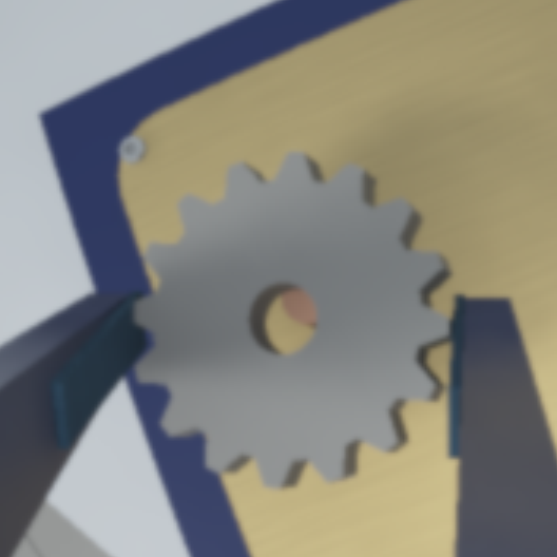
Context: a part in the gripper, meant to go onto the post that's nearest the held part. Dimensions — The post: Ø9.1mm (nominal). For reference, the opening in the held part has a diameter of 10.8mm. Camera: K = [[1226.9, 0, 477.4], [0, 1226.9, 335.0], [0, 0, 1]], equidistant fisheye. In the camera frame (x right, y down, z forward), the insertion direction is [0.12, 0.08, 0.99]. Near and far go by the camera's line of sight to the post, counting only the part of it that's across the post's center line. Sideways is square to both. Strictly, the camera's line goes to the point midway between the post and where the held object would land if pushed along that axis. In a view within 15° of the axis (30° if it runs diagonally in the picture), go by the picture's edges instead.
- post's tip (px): (308, 296)
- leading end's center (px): (298, 323)
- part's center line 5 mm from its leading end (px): (288, 320)
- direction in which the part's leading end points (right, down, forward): [0.16, 0.07, 0.98]
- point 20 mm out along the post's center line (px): (273, 281)
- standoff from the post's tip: 4.2 mm
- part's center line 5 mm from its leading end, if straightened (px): (290, 320)
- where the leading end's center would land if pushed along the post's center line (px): (305, 325)
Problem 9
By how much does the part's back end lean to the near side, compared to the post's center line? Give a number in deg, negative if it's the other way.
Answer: -2
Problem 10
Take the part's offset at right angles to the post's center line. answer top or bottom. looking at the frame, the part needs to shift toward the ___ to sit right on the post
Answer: top
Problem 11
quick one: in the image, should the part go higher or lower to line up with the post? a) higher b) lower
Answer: a
